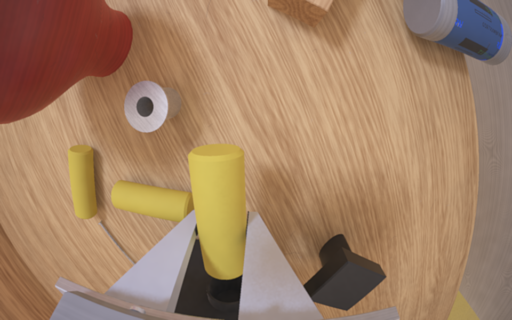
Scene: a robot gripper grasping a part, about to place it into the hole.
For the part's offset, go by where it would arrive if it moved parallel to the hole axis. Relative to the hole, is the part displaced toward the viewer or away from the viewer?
Away from the viewer
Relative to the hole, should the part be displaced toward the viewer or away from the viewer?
Toward the viewer
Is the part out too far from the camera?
Yes
